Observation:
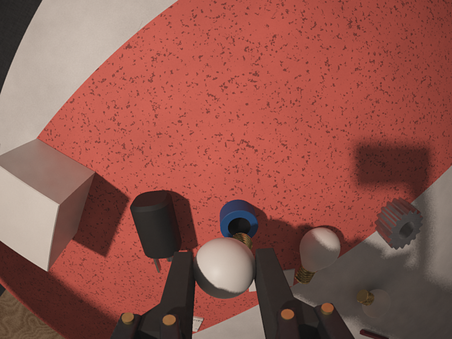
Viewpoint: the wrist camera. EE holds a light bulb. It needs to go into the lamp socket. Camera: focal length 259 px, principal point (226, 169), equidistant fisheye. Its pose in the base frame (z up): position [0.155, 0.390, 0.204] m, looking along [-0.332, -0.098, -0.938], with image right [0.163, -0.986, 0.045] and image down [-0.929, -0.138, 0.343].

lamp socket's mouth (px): (239, 227)
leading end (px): (241, 242)
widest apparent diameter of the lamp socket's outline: 23 px
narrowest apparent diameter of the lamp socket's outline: 19 px
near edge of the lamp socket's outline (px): (237, 217)
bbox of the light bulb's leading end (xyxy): [231, 232, 252, 252]
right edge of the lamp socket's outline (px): (250, 225)
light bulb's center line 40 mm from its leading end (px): (219, 275)
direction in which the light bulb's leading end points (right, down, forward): [0.32, -0.14, 0.94]
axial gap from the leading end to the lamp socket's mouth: 17 mm
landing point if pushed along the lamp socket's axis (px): (239, 227)
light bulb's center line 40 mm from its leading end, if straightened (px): (249, 290)

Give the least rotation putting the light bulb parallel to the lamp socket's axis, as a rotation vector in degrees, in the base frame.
[23, -8, 0]

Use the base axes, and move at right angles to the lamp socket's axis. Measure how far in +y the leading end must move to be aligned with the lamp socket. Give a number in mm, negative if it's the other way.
0

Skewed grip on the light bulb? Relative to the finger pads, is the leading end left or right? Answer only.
right

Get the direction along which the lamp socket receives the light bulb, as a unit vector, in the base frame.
[0.00, 0.00, -1.00]

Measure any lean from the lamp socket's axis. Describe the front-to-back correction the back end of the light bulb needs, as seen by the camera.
Leaning away from the camera

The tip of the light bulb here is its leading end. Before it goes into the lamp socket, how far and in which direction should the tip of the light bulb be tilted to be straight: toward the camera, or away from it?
15° toward the camera

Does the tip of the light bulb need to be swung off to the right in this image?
No.

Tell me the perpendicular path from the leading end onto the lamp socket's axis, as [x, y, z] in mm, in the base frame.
[0.2, 0.0, 0.0]
